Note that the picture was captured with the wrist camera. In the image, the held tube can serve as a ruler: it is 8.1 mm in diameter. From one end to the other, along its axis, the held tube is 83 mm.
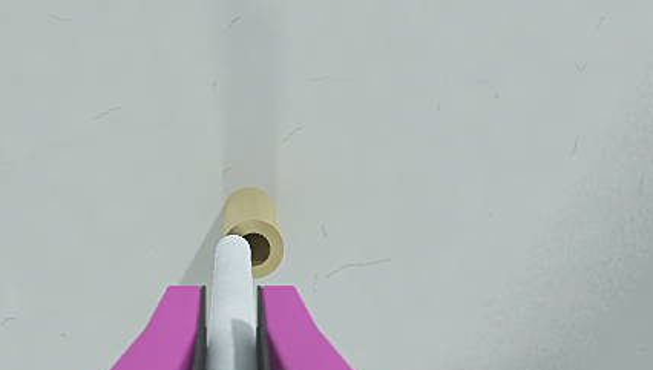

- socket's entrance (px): (253, 249)
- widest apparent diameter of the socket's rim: 35 px
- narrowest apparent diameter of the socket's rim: 33 px
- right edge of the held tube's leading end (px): (250, 250)
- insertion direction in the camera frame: [-0.01, -0.37, 0.93]
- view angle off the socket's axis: 17°
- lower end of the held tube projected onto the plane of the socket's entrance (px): (233, 247)
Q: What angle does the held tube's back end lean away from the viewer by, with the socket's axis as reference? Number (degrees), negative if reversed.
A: -3
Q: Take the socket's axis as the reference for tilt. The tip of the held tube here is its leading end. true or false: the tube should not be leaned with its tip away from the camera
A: true
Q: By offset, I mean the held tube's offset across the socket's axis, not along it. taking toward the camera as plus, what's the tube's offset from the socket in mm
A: +0.9 mm
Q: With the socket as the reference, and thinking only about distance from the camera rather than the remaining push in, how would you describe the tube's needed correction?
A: Further from the camera
